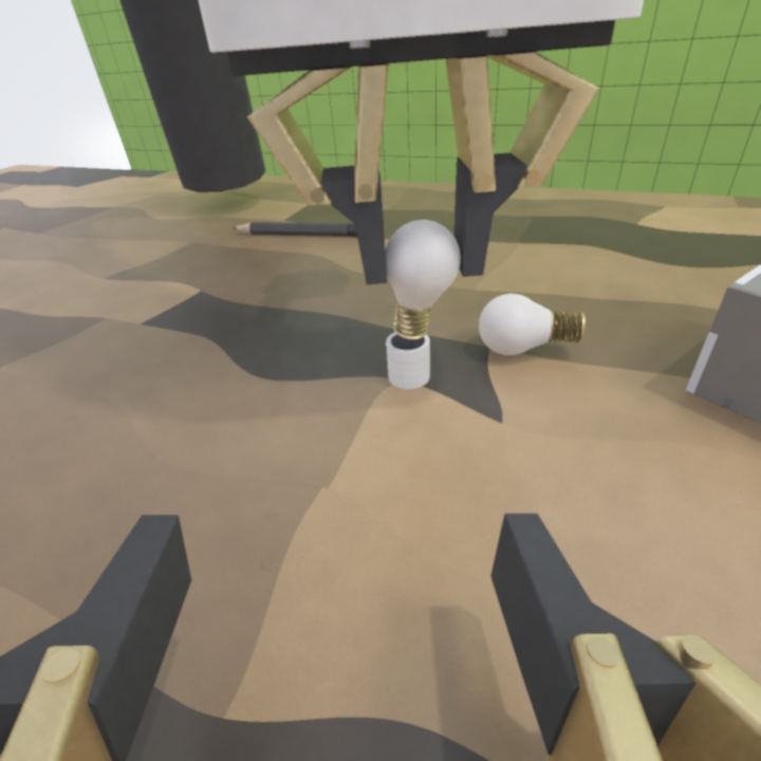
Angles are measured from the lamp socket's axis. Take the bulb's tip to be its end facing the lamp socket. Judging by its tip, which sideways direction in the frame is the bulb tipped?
Left

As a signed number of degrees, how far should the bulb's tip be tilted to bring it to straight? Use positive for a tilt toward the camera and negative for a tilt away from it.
+2°

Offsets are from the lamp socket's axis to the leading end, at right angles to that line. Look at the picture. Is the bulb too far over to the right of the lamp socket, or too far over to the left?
right

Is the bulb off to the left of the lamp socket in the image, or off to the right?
It's off to the right.

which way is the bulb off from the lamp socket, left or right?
right

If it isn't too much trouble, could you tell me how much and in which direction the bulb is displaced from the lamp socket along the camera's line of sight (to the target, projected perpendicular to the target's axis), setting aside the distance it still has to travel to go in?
4.8 mm toward the camera
